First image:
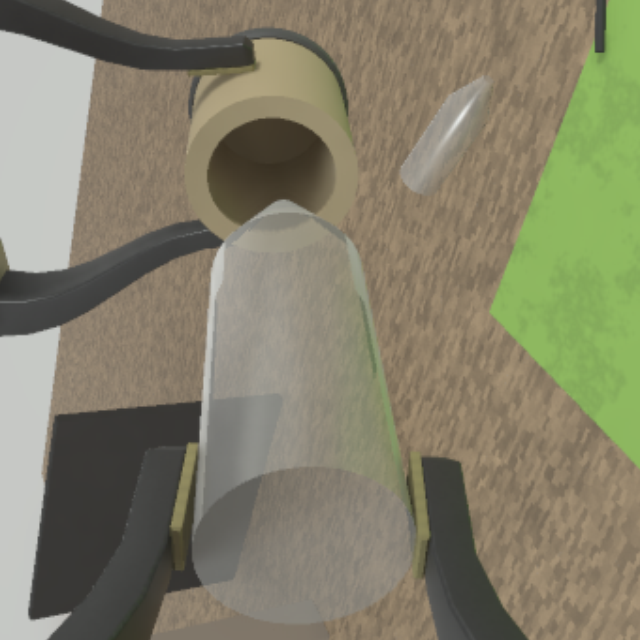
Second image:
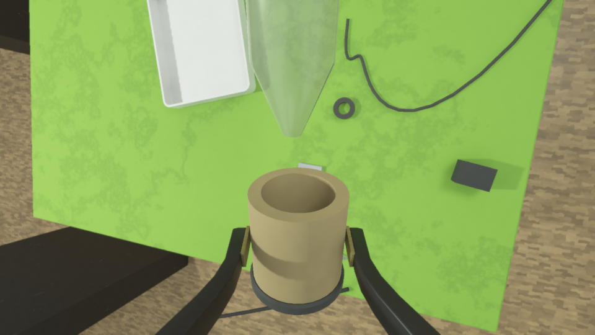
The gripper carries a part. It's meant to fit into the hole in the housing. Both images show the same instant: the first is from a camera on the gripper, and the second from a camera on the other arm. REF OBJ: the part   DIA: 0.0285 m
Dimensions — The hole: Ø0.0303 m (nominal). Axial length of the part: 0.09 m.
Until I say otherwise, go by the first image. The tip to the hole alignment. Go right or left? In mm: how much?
2.0 mm left

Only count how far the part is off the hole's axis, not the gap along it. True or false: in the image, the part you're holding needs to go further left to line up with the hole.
True

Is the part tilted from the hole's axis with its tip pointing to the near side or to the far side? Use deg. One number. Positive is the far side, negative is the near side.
0

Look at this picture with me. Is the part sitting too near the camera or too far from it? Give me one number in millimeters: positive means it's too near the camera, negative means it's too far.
+2.7 mm

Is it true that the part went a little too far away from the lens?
No
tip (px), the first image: [283, 214]
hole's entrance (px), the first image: [272, 177]
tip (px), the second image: [292, 133]
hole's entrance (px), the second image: [298, 190]
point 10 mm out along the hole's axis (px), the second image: [298, 169]
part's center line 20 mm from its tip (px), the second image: [292, 79]
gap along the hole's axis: 23.7 mm
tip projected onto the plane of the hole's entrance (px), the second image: [292, 188]
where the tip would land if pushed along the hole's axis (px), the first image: [280, 166]
